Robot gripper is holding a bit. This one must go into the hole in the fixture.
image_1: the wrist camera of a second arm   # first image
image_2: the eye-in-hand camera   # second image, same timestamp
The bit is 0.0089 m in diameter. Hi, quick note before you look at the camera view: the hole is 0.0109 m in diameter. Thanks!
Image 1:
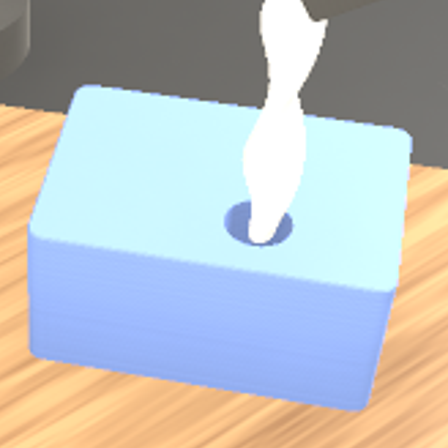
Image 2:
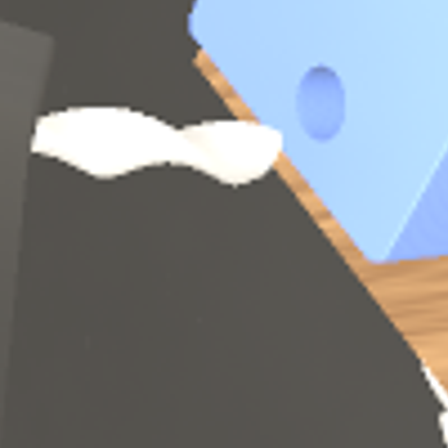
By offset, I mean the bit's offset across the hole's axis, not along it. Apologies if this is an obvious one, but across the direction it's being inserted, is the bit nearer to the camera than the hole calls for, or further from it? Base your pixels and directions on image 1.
nearer

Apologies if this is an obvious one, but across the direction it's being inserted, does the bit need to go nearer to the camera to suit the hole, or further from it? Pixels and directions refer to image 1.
further

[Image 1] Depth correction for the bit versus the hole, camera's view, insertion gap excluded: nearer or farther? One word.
farther

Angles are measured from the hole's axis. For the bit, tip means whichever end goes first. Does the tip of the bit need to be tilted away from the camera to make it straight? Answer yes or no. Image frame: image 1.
yes

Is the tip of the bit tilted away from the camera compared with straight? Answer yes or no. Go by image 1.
no
